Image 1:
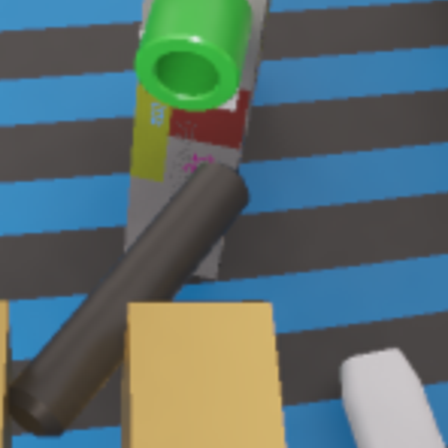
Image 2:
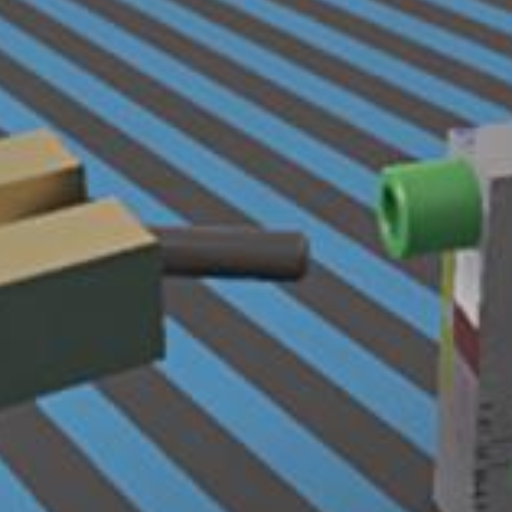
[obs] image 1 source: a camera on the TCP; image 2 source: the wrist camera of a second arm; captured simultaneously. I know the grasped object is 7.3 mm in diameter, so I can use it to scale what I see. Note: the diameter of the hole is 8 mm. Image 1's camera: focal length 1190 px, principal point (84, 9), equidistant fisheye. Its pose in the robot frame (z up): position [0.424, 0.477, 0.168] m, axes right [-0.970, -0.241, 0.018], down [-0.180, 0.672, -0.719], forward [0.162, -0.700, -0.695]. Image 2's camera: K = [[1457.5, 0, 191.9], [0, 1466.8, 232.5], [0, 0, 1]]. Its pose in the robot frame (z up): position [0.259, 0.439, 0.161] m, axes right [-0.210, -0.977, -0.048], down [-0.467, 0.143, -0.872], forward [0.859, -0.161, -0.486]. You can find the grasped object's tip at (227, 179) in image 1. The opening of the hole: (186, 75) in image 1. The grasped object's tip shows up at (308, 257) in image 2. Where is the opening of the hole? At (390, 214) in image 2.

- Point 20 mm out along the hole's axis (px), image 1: (153, 201)

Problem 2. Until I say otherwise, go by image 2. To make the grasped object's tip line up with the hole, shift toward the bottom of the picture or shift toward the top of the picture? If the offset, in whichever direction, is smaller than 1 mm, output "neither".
Up

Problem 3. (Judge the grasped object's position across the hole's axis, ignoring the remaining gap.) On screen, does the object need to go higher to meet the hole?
Yes

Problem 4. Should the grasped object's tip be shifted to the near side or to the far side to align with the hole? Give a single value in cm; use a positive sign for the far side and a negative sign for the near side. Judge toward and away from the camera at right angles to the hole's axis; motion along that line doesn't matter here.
0.64

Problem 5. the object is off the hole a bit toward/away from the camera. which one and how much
toward, 6.4 mm
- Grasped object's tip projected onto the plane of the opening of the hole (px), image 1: (246, 89)
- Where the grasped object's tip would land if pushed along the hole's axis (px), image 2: (408, 241)
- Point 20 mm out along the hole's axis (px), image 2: (255, 234)
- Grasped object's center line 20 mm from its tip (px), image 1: (129, 298)
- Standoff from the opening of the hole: 1.44 cm

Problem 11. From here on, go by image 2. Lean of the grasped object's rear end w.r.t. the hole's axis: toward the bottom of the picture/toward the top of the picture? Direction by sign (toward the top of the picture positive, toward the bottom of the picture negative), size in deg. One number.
11

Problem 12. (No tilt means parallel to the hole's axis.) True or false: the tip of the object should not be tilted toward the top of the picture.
False

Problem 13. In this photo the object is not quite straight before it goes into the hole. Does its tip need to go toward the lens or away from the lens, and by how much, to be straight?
Away from the lens, 19°

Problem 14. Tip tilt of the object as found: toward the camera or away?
As found, the tip is tilted 19° toward the camera.
